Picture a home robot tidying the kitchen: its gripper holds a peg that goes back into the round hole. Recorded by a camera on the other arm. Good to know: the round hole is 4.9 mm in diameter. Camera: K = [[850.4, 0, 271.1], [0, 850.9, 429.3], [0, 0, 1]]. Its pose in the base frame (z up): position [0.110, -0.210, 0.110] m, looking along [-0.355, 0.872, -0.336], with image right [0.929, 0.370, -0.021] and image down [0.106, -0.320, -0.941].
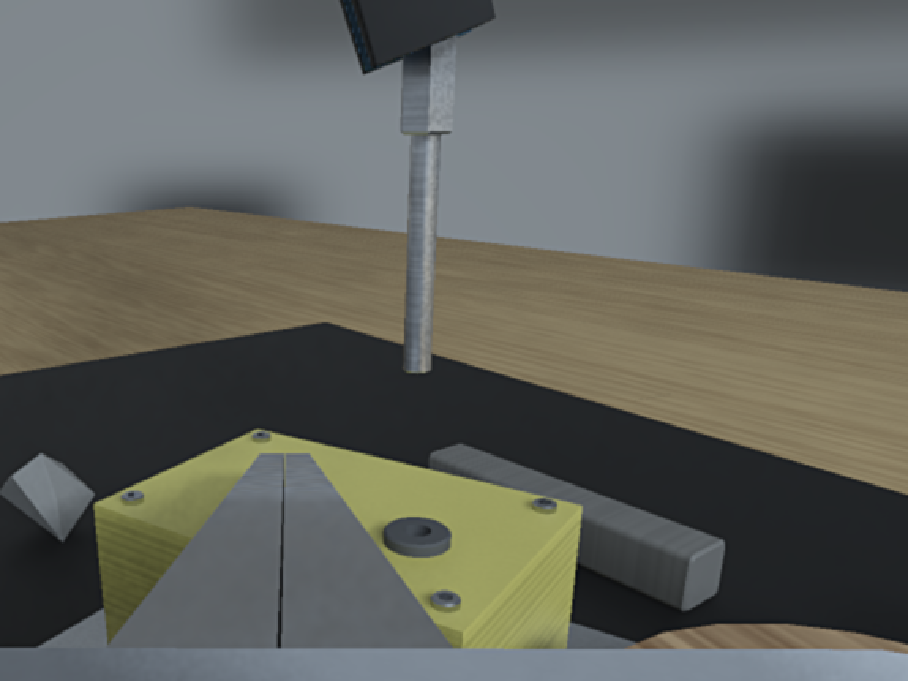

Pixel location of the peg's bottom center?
(416, 369)
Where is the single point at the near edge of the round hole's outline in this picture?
(417, 536)
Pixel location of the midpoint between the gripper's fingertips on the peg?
(423, 49)
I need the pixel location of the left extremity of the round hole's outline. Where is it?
(403, 529)
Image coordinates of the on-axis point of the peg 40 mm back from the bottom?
(426, 114)
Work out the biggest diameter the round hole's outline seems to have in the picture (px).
28 px
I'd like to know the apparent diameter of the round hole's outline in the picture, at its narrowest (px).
12 px
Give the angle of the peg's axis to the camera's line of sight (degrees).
74°
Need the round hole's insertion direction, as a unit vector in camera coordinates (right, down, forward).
[0.02, 0.94, 0.34]
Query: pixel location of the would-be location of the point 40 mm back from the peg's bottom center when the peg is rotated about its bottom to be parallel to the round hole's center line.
(426, 114)
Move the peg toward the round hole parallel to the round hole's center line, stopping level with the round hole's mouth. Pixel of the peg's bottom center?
(410, 529)
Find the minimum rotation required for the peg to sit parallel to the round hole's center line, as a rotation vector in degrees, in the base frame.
[0, 0, 0]
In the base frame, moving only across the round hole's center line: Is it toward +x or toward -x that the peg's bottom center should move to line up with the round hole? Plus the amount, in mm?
+x, 1.2 mm
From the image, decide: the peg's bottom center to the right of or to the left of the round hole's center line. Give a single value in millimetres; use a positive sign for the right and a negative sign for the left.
-1.1
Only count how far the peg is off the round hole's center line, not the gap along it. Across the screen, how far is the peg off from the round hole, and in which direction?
1.1 mm to the left
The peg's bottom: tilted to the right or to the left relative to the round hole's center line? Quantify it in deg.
0°
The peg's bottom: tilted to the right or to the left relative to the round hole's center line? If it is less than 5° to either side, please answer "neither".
neither
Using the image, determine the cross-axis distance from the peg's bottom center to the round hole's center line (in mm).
1.2 mm
